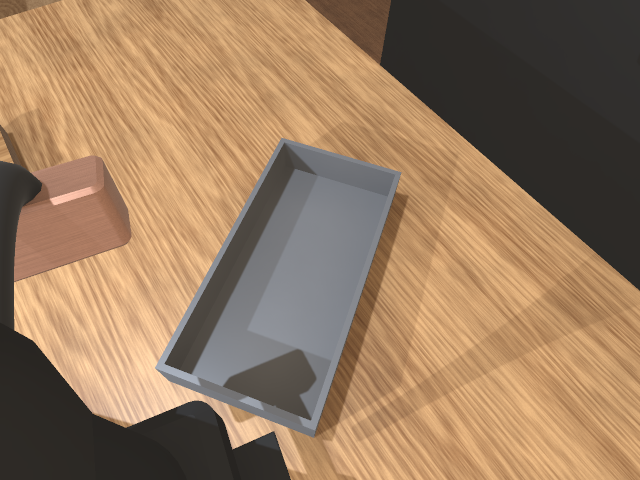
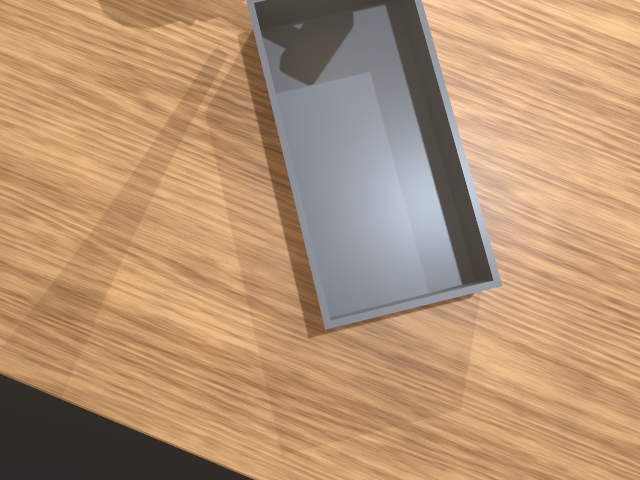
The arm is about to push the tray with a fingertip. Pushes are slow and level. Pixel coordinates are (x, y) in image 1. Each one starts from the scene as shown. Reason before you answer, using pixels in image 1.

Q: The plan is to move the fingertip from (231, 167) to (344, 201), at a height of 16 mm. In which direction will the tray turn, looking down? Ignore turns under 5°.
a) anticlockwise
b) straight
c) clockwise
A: Center of mass: (295, 271)
Looking along the push, its line passes 68 mm left of the center of mass.
Pushing on the left turns it clockwise.
Answer: c

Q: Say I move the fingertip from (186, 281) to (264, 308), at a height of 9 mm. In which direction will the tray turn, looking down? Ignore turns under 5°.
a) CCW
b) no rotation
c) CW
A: Center of mass: (295, 271)
Looking along the push, its line passes 34 mm right of the center of mass.
Pushing on the right turns it counterclockwise.
Answer: a

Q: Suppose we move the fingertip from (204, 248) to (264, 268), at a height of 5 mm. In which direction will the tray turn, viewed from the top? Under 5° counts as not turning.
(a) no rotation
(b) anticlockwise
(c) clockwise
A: Center of mass: (295, 271)
Looking along the push, its line passes 4 mm right of the center of mass.
That leaves almost no lever to turn it.
Answer: a

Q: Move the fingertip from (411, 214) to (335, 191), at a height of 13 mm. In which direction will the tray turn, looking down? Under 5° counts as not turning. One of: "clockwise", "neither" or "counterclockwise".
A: Center of mass: (295, 271)
Looking along the push, its line passes 76 mm right of the center of mass.
Pushing on the right turns it counterclockwise.
Answer: counterclockwise

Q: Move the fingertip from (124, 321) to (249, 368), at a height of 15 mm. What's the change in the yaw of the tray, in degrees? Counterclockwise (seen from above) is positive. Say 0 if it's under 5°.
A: Center of mass: (295, 271)
Looking along the push, its line passes 76 mm right of the center of mass.
Pushing on the right turns it counterclockwise.
Answer: 22
